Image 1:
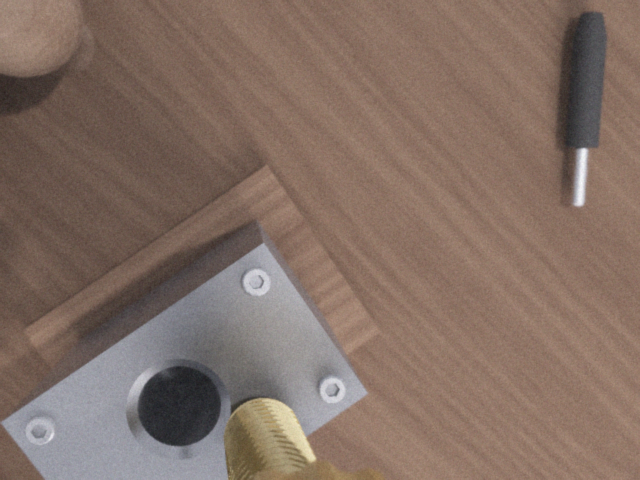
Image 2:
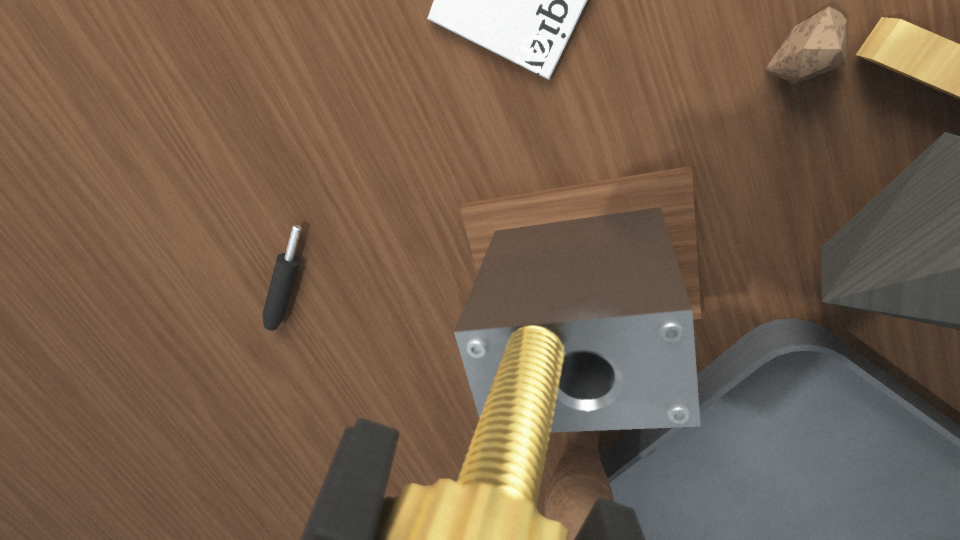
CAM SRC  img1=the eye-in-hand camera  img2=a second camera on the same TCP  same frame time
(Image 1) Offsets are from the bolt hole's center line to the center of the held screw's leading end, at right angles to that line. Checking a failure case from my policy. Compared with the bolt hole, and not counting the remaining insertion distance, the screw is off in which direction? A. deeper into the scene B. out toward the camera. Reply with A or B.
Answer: A
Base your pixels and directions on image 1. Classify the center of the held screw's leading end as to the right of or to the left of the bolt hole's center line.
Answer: Right
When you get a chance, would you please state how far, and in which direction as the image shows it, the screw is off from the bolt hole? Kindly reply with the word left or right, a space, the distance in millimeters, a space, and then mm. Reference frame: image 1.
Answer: right 17.1 mm
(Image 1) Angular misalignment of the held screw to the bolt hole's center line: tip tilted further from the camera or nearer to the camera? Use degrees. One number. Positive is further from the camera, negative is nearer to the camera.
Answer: 1
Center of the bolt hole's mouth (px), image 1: [178, 409]
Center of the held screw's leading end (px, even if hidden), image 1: [262, 434]
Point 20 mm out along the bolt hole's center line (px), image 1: [169, 446]
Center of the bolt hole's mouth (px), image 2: [584, 381]
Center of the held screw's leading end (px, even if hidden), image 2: [535, 349]
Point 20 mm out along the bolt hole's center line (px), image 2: [583, 433]
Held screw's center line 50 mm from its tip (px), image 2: [494, 499]
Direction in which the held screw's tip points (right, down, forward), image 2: [0.24, -0.44, 0.87]
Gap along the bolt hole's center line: 2.2 mm
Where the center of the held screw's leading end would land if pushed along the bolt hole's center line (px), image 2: [536, 344]
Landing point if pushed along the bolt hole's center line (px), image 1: [261, 430]
